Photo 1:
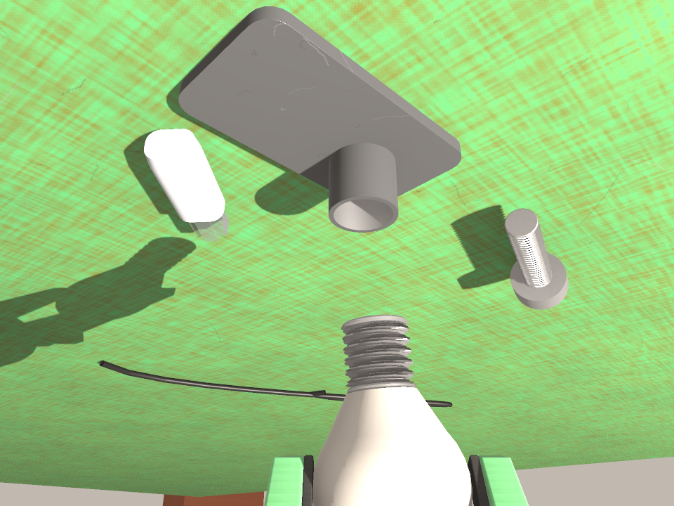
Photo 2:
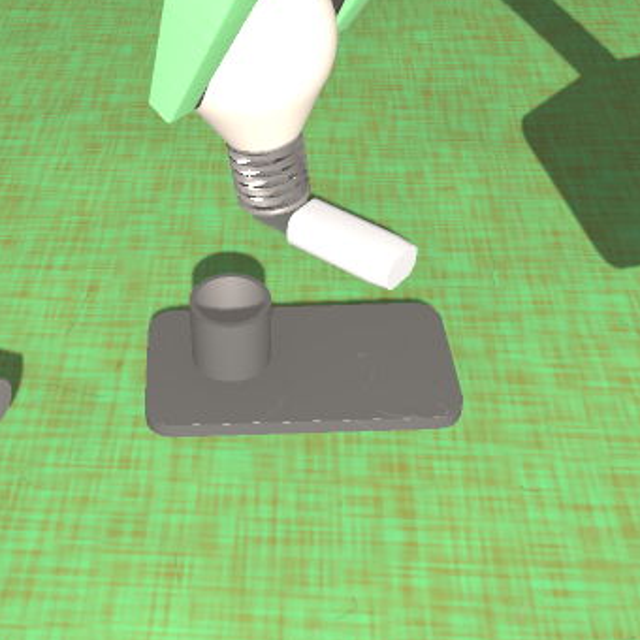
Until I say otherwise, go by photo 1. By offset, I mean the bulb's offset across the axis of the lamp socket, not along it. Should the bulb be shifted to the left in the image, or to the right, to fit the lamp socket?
It should be shifted to the left.

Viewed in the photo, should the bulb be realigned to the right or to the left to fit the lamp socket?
Left

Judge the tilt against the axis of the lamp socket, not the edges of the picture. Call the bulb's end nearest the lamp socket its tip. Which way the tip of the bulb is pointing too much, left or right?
It points too much to the left.

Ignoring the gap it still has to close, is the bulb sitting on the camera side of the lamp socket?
Yes

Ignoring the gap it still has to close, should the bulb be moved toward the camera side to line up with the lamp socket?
No

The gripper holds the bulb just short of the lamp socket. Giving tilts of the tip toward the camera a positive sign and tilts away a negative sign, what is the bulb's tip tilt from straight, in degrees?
+7.4°

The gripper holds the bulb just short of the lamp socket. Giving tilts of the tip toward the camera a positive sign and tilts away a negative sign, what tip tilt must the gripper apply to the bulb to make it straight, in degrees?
-7.4°
